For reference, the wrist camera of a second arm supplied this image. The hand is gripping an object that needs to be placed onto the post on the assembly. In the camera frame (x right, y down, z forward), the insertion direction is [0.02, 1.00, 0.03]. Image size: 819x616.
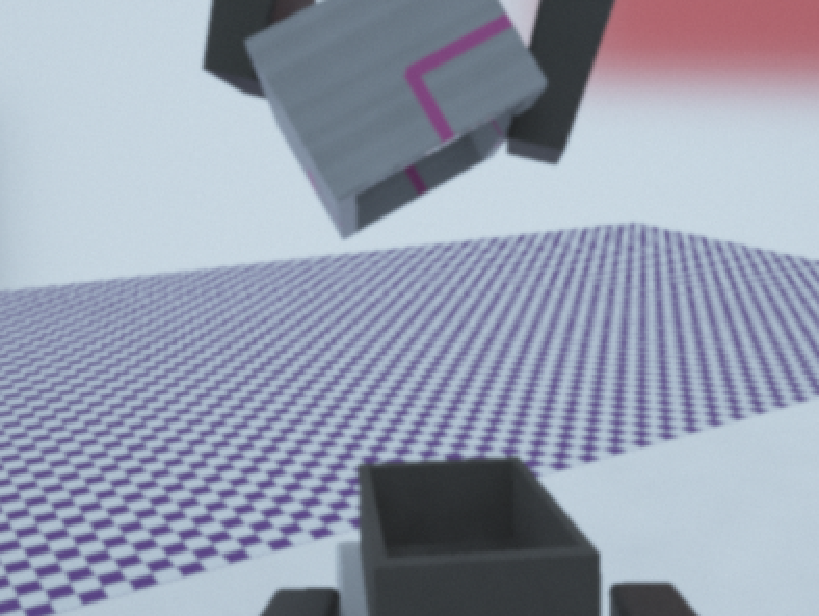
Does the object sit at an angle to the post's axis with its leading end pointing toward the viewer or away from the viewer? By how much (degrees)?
toward, 4.2 deg

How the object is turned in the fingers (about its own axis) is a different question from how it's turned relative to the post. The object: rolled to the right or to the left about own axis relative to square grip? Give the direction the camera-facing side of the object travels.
right

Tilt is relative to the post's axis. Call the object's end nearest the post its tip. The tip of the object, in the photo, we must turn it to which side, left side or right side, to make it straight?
left

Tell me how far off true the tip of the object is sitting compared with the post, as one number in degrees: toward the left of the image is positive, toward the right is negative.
-28.9°

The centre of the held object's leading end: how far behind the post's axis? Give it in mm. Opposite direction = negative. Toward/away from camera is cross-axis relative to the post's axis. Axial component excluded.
22.5

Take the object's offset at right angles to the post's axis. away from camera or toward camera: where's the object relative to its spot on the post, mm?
away from camera, 22.5 mm

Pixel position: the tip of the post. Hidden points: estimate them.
[459, 501]

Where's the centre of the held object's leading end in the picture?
[429, 175]

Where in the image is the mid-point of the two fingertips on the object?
[390, 120]

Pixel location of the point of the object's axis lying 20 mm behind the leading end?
[356, 48]

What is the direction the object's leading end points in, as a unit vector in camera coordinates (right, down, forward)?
[0.50, 0.87, -0.04]

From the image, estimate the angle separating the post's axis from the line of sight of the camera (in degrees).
73.9 deg

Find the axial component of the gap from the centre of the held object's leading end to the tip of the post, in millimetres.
38.1 mm

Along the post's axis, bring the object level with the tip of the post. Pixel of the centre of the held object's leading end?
[434, 454]

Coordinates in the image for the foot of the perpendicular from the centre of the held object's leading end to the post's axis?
[454, 166]
